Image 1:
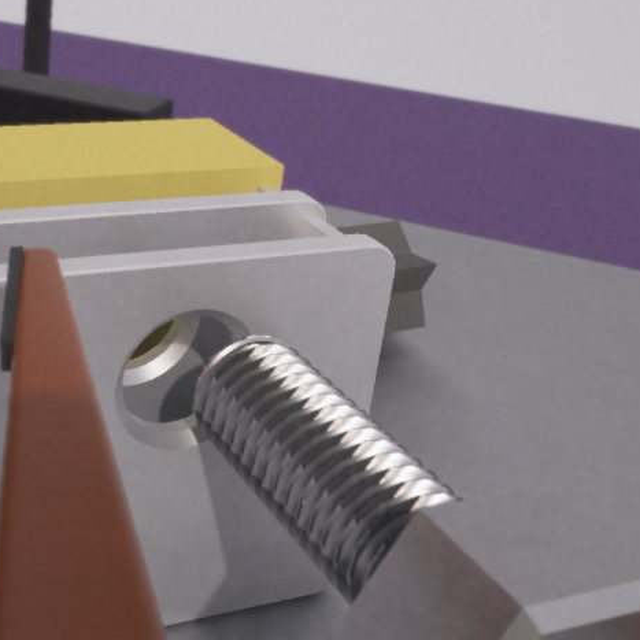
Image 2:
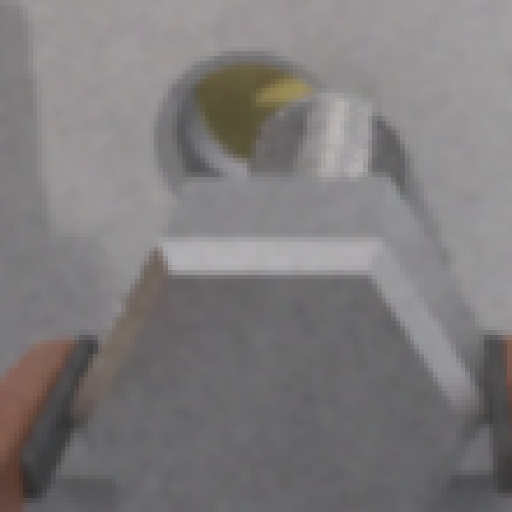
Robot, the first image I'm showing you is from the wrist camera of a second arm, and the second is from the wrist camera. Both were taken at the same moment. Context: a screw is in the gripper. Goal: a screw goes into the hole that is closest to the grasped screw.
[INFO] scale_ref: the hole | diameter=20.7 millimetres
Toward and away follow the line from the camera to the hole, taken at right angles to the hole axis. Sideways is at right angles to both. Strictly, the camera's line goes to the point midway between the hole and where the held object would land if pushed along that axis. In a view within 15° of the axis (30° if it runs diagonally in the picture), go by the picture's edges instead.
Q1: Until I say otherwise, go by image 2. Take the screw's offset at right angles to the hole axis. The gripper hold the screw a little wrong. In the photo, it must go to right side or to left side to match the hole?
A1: Left side
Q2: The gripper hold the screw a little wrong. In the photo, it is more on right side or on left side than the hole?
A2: Right side
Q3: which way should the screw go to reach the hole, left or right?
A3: left
